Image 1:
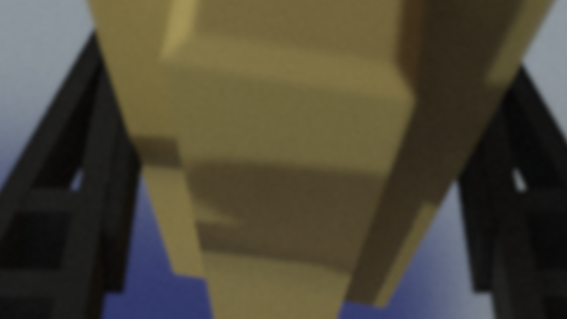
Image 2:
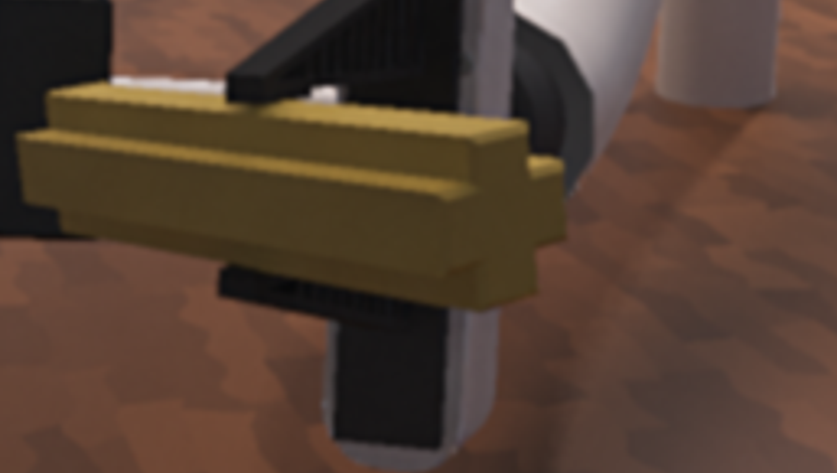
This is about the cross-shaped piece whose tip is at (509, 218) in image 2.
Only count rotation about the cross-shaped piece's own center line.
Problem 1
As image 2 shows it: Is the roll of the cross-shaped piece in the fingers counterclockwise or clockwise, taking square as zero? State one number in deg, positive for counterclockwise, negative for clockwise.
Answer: 8
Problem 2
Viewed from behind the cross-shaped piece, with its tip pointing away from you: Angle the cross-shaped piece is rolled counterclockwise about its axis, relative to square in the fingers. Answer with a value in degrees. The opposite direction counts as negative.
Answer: -8
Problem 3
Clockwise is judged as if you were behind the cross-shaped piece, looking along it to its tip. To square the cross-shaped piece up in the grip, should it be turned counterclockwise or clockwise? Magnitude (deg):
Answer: 8° counterclockwise
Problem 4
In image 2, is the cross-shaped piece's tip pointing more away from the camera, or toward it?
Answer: Toward
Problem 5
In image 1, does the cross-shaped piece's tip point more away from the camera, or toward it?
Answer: Away
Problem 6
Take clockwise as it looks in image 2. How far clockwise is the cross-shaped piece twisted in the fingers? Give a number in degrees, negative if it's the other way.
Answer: -8
